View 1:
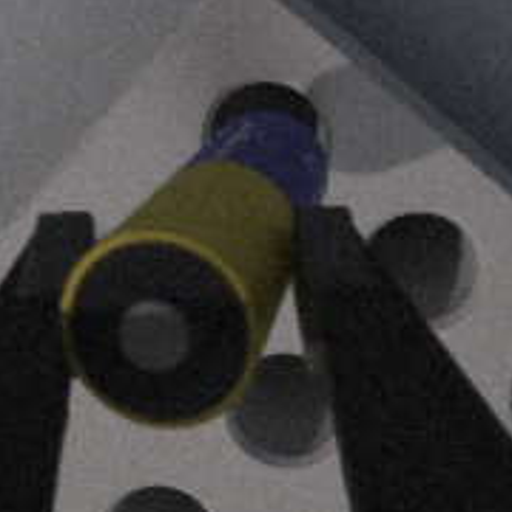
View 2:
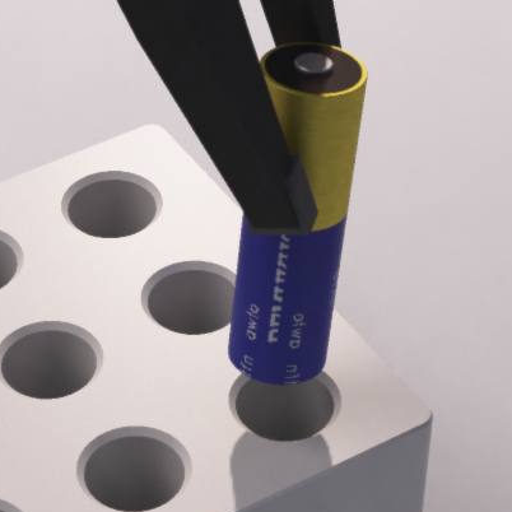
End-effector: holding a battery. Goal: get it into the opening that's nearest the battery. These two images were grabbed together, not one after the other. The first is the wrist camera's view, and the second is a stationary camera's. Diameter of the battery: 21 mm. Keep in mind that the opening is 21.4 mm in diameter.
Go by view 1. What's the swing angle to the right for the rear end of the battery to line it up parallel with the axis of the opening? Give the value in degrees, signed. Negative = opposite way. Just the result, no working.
+9

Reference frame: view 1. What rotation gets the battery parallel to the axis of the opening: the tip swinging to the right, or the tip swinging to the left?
Left
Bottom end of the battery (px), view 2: (276, 355)
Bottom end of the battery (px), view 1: (267, 169)
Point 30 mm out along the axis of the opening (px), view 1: (266, 186)
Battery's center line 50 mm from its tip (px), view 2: (302, 156)

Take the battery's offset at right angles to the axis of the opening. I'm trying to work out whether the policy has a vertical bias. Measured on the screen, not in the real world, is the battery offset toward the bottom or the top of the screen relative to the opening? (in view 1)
Bottom

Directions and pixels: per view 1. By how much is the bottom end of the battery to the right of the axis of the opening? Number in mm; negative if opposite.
0
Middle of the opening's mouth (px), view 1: (266, 139)
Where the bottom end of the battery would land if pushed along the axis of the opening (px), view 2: (275, 398)
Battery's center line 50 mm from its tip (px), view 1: (201, 265)
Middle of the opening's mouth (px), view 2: (284, 399)

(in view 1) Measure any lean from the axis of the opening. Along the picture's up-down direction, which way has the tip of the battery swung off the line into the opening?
Downward
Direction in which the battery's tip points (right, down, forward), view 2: [-0.05, 0.79, 0.60]
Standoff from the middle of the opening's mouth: 13 mm
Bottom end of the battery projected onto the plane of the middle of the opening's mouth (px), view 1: (267, 150)
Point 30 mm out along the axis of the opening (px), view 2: (288, 300)

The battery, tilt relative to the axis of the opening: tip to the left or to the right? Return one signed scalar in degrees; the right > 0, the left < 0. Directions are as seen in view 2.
-4
